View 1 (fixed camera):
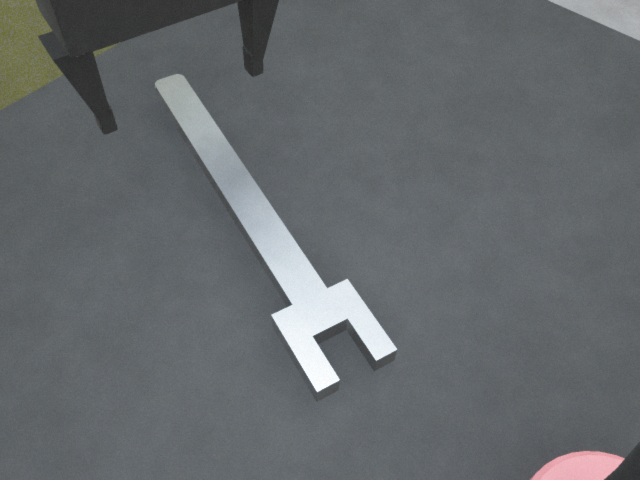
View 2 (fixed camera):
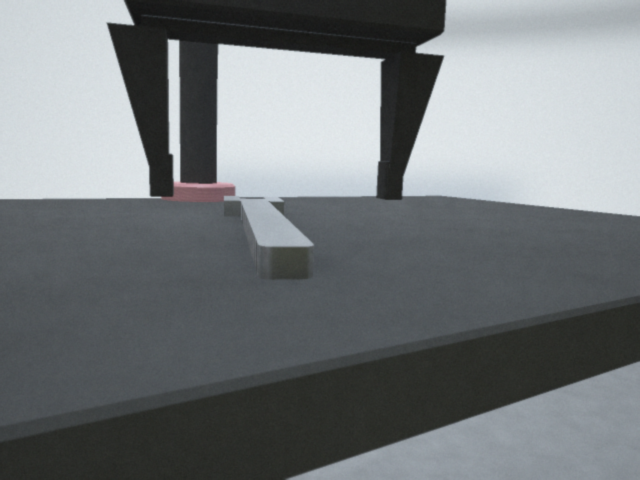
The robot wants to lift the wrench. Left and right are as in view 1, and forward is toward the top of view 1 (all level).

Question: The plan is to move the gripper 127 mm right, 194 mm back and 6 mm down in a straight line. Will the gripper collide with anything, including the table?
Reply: No
